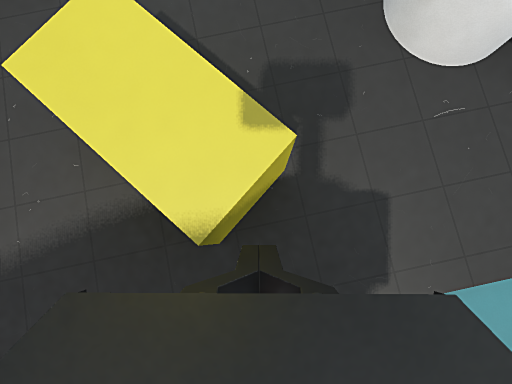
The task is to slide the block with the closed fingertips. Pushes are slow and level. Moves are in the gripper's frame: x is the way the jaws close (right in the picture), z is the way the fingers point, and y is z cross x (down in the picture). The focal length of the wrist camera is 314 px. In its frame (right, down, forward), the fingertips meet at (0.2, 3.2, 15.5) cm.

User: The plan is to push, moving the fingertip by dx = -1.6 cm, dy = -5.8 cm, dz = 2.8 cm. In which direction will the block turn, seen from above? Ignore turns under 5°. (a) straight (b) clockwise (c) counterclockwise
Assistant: c
